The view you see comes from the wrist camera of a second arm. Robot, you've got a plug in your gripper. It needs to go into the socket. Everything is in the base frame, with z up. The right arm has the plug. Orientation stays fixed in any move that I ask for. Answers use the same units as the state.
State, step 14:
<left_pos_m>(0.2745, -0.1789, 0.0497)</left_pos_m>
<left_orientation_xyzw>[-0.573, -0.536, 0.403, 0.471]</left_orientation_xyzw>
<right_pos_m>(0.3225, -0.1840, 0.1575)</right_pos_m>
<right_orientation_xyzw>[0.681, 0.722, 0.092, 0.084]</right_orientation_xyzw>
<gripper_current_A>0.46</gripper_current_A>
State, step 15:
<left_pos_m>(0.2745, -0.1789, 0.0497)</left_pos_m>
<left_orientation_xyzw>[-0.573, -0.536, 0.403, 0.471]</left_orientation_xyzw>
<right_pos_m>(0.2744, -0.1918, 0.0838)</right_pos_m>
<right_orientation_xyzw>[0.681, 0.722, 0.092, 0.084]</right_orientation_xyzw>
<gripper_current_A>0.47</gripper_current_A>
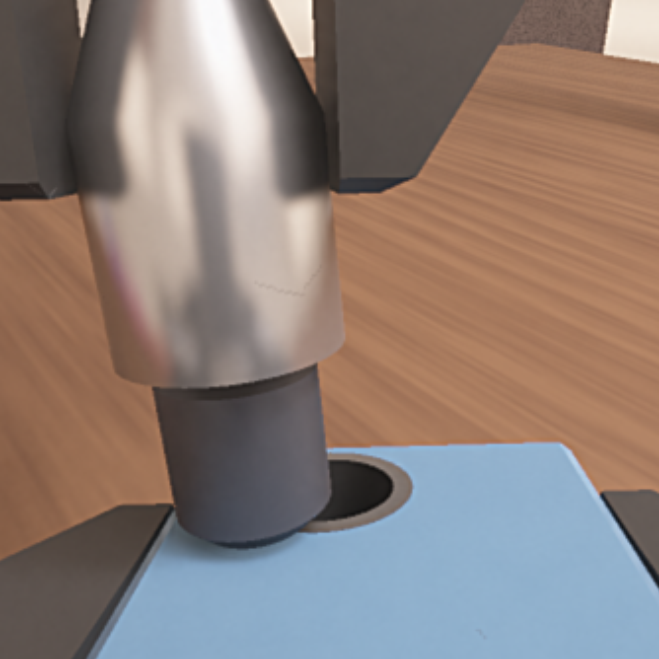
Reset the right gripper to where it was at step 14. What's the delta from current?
(0.0481, 0.0078, 0.0737)
